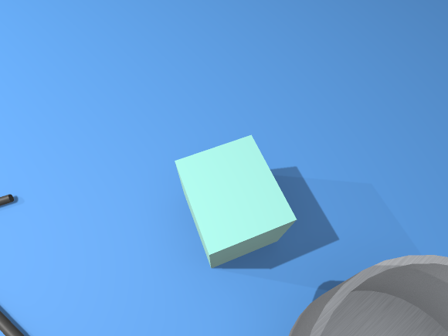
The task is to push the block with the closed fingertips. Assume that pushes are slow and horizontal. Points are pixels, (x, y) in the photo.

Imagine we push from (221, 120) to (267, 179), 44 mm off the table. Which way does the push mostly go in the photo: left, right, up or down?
down

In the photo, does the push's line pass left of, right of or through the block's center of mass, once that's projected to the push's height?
Right of it

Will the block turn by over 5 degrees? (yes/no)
yes
